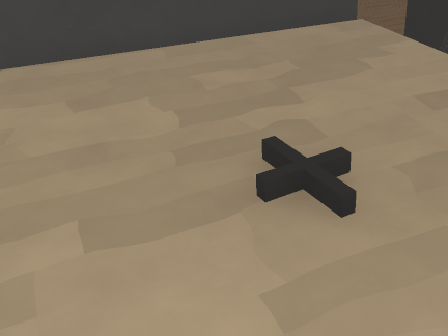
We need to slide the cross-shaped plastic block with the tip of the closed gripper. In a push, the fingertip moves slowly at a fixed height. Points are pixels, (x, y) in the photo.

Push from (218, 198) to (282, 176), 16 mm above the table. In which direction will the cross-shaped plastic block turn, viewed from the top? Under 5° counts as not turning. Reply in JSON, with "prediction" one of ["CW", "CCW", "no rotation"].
{"prediction": "no rotation"}
